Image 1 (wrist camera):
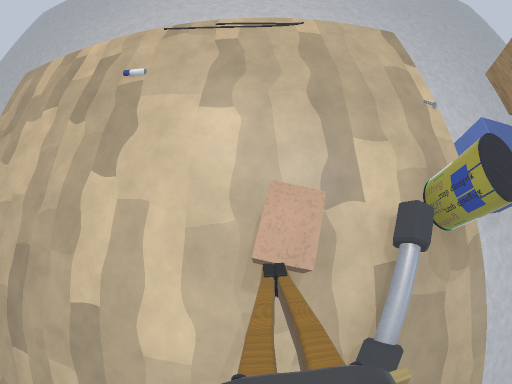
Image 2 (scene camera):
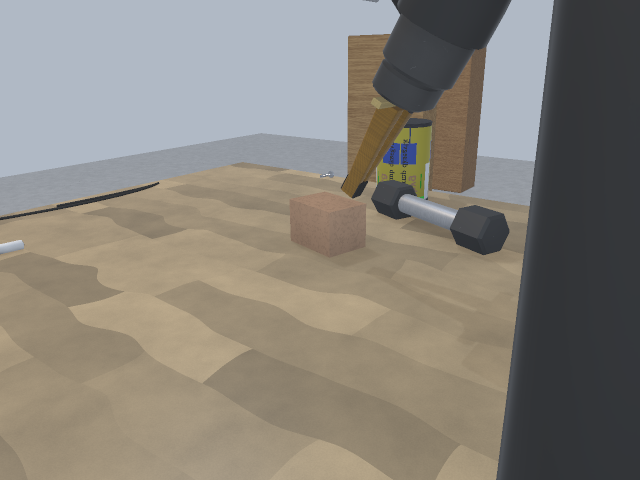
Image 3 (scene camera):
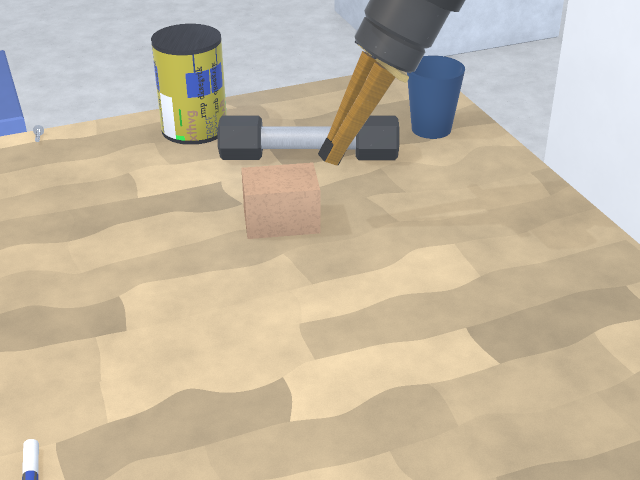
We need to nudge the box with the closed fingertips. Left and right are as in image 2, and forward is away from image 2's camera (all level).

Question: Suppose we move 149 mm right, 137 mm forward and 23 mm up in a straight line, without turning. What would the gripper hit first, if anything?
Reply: Nothing
